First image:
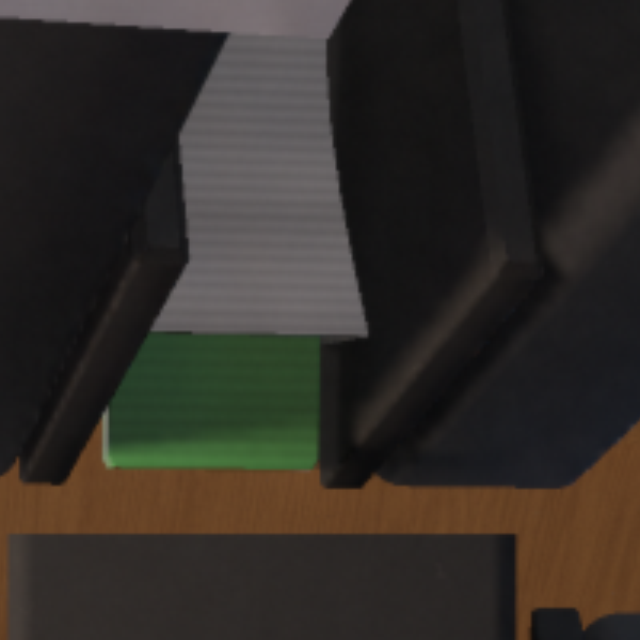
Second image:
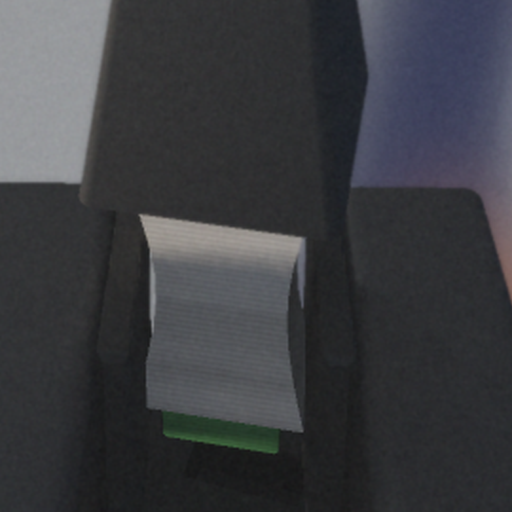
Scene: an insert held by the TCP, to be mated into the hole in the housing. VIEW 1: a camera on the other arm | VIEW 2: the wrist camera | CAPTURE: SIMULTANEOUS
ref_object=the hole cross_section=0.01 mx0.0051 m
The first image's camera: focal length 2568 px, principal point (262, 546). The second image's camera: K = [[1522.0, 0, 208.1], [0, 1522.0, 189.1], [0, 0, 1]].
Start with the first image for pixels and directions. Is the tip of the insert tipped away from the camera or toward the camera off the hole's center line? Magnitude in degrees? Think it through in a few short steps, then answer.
Tip at (209, 469)
10 mm back along its center line: (211, 253)
If it were straight, that would be at (209, 254)
The difference has a component of 1.0 px toward the camera
At about 3.02 px/mm, that's 1.0 / 3.02 = 0.3 mm
Its back end leans asin(0.3 / 10) = 2° that way, so its tip points away from the camera
Answer: away, 2°

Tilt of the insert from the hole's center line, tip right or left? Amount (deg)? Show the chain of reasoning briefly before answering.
Tip at (209, 469)
10 mm back along its center line: (211, 253)
If it were straight, that would be at (209, 254)
The difference has a component of 2.1 px right
At about 21.45 px/mm, that's 2.1 / 21.45 = 0.1 mm
Its back end leans asin(0.1 / 10) = 1° that way, so its tip points left
Answer: left, 1°

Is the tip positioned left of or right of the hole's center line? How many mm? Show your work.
Tip at (209, 469), hole at (262, 539)
Gap along the axis ≈ 3.3 mm
Pushed straight in, it lands at (209, 540)
Its miss has a component of 53.3 px left
Scale that way ≈ 21.62 px/mm
Offset = 53.3 / 21.62 = 2.5 mm
Answer: left, 2.5 mm

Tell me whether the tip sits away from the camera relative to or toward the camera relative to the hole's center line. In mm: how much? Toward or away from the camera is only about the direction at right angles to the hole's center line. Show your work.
The first image: tip at (209, 469), hole at (262, 539)
The second image: tip at (225, 422), hole at (247, 466)
Let g be the gap along the axis, d the offset away from the first image's camera, and s the offset to the right in the first image
s ≈ -2.5 mm
In the first image it looks 3.2 mm out along the axis: 1.0 g - 0.03 d = 3.2
In the second image it looks 3.6 mm out along the axis: 0.55 g + 0.81 d - 0.21 s = 3.6
Solving: g = 3.2 mm, d = 1.6 mm
Answer: away, 1.6 mm

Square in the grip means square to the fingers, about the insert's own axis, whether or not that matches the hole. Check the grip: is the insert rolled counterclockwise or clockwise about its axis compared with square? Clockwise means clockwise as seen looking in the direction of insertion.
clockwise

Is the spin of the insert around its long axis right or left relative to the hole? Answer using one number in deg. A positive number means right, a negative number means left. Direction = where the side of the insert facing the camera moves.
7

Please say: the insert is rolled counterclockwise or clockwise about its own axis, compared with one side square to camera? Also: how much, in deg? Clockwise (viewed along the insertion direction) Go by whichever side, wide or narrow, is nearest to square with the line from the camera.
counterclockwise, 6°

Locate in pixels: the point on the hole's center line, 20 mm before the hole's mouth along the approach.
(262, 103)

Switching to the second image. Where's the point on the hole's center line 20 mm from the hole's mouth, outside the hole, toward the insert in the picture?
(252, 318)

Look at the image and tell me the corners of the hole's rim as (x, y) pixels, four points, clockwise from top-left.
(200, 428), (312, 457), (297, 507), (182, 476)

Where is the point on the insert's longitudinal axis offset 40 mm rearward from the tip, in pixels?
(229, 80)

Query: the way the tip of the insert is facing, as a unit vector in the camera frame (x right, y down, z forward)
[0.00, 0.66, 0.75]

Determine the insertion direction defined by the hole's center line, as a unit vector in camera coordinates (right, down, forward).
[0.00, 0.69, 0.73]

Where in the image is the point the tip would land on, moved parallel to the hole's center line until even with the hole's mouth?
(225, 444)

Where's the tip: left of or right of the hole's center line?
left

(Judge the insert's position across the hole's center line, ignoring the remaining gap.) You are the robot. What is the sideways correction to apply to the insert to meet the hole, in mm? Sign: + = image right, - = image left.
+2.0 mm
